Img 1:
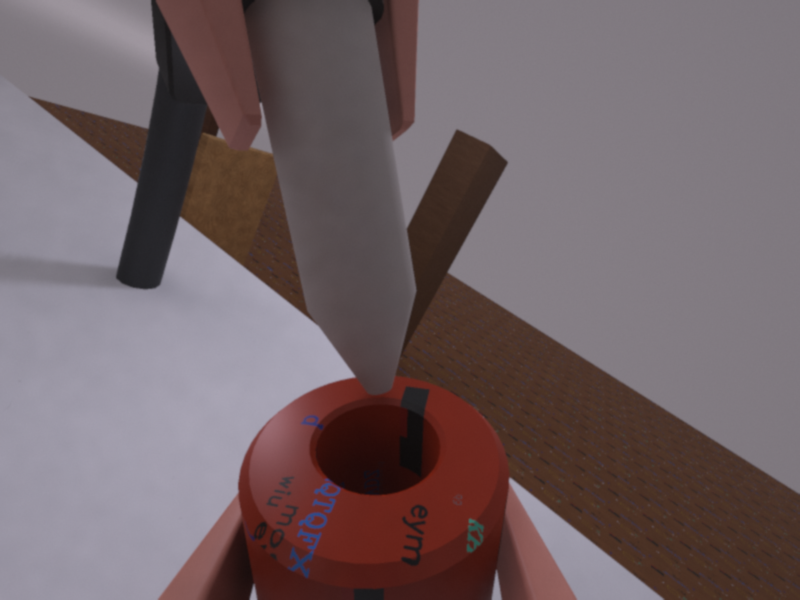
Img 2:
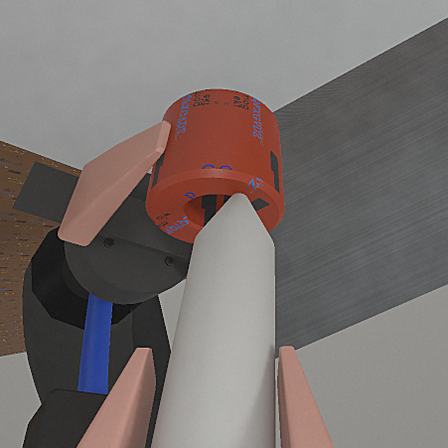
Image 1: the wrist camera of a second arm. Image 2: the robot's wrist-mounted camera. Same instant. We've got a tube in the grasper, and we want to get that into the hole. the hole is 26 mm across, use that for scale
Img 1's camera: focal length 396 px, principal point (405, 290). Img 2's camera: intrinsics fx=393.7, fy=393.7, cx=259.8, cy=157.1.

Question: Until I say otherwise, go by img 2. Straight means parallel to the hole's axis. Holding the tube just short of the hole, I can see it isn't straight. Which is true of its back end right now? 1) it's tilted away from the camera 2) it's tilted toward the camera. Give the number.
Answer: 2

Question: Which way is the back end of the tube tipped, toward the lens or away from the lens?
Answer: Toward the lens

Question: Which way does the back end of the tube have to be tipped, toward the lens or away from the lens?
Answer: Away from the lens

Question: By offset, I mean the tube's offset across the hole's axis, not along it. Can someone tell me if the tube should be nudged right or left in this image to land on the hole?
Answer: It should be nudged left.

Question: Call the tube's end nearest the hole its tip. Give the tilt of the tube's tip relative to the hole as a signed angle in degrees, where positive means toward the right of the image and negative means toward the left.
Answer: +3.6°

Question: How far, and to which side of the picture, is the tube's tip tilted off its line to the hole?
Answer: 3.6° to the right

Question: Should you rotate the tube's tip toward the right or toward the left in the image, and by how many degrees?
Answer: Toward the left, 3.6°

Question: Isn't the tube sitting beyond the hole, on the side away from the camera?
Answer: No

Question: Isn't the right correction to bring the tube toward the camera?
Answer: No
